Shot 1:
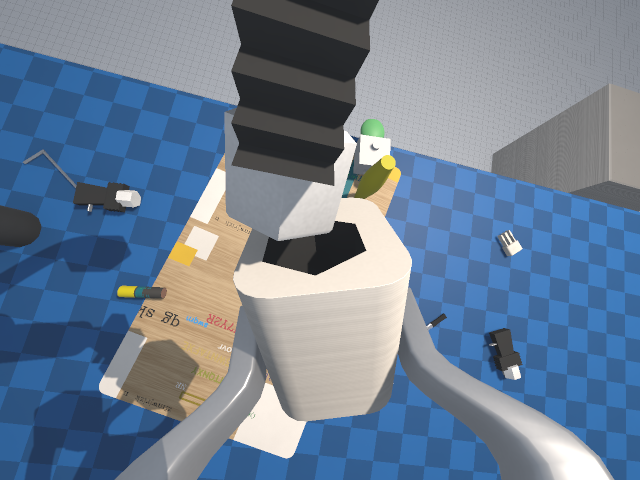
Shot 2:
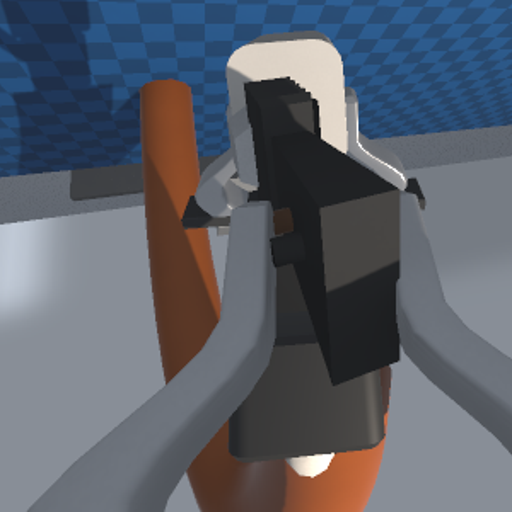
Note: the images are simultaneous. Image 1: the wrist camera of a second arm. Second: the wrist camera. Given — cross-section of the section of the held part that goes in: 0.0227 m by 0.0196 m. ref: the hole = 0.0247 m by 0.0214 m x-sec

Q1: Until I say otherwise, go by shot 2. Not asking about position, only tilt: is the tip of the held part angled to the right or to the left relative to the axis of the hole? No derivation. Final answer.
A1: Left
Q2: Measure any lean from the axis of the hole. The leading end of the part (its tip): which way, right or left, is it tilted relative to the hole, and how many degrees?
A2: Left, 17°
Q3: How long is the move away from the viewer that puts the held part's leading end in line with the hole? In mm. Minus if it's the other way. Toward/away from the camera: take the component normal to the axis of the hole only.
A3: -2.0
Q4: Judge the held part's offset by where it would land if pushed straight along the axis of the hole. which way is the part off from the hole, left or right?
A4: left
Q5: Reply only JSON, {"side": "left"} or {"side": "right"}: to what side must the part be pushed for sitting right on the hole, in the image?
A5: {"side": "right"}
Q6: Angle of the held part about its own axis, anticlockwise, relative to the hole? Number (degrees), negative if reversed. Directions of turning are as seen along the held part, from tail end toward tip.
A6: 0
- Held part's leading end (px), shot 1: (283, 212)
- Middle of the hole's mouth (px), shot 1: (313, 240)
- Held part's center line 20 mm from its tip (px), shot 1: (298, 102)
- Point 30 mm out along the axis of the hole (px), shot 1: (293, 78)
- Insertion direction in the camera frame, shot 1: [0.08, 0.84, 0.53]
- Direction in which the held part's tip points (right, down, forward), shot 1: [-0.23, 0.81, 0.55]
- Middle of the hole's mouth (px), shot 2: (284, 122)
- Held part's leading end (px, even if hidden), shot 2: (263, 131)
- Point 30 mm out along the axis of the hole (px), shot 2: (277, 159)
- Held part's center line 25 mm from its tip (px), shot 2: (285, 166)
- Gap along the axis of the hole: 7.6 mm
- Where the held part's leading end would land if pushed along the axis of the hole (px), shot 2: (266, 124)
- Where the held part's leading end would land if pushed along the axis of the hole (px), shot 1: (289, 243)
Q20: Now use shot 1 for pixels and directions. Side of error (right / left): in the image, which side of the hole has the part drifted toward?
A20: Left
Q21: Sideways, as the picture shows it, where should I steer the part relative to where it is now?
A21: Further right
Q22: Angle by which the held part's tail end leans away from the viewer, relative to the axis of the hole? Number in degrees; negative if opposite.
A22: -5
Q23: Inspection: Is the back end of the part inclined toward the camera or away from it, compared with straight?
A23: The back end is inclined 5° toward the camera.
